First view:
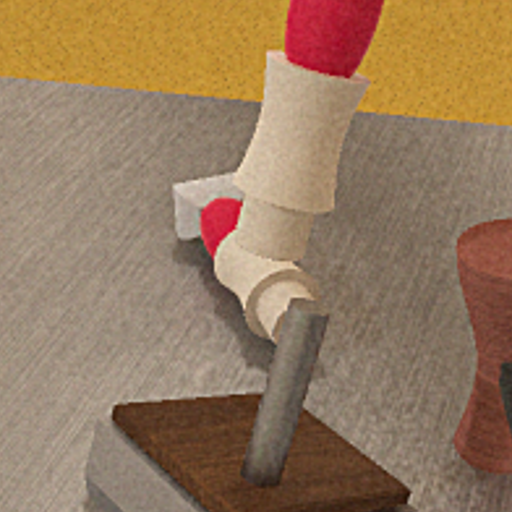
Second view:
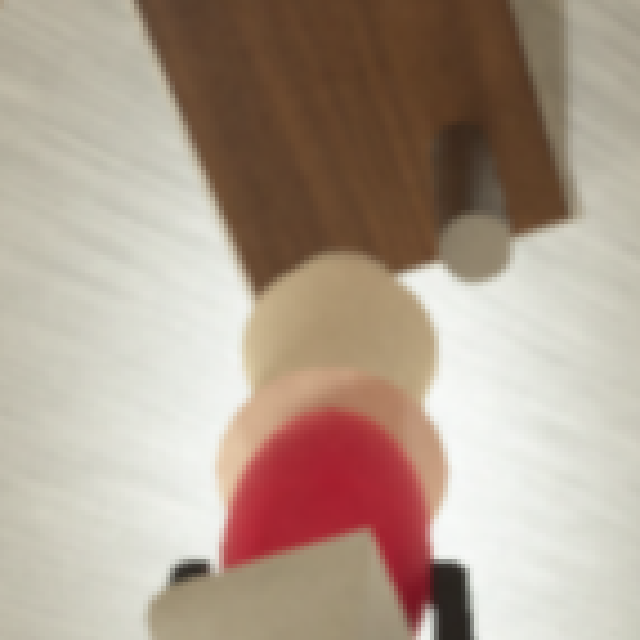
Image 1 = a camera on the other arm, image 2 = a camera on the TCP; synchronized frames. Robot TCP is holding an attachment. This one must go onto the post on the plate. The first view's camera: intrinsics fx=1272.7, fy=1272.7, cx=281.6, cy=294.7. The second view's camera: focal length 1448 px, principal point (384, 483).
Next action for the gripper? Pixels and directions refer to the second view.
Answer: Shift the attachment 17.0 mm right and 5.2 mm towards the camera. Then guide it straight on.
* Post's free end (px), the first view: (310, 306)
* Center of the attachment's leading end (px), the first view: (268, 248)
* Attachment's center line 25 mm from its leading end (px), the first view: (297, 142)
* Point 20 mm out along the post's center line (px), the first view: (335, 220)
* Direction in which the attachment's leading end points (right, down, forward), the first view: [-0.26, 0.91, 0.31]
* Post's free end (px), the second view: (475, 249)
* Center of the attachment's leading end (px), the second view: (342, 312)
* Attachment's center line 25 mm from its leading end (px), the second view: (337, 400)
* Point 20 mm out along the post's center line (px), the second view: (485, 310)
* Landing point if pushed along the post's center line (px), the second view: (344, 293)
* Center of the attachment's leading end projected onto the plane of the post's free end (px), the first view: (260, 273)
